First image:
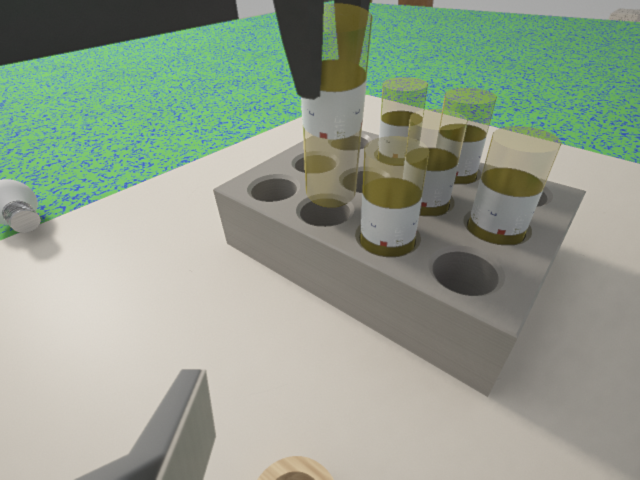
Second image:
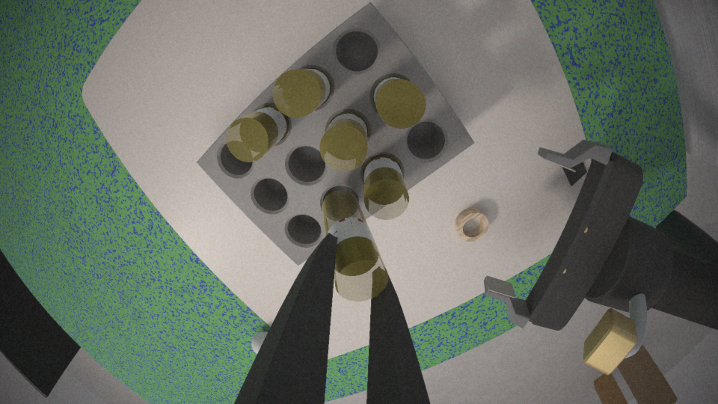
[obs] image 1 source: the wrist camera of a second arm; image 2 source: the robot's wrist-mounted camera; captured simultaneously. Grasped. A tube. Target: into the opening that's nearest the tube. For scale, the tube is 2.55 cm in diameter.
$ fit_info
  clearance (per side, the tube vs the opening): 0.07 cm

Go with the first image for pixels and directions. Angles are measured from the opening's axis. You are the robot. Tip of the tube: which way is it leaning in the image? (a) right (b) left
b
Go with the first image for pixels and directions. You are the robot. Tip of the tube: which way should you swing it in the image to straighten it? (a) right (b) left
a
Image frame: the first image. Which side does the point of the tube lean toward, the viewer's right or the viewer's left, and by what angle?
The viewer's left, 2°
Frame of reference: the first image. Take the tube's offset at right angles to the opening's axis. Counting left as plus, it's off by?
-3.3 mm
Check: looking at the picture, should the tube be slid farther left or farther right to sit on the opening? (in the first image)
Farther left
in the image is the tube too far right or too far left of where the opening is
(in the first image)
too far right
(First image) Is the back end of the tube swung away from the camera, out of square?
No
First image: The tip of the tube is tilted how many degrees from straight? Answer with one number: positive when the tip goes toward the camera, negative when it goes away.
-11°
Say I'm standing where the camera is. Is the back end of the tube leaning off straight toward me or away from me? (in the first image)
Toward
